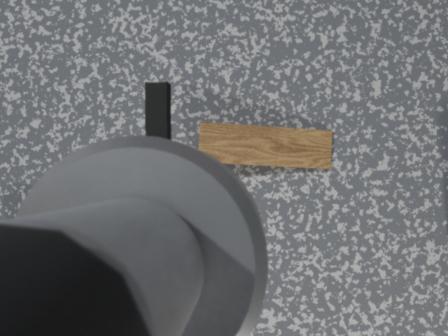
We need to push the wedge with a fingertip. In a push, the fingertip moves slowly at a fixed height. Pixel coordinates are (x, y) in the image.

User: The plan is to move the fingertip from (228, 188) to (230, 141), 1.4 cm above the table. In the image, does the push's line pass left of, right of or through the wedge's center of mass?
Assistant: Left of it

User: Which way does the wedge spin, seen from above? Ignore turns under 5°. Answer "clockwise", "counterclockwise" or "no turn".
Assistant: clockwise
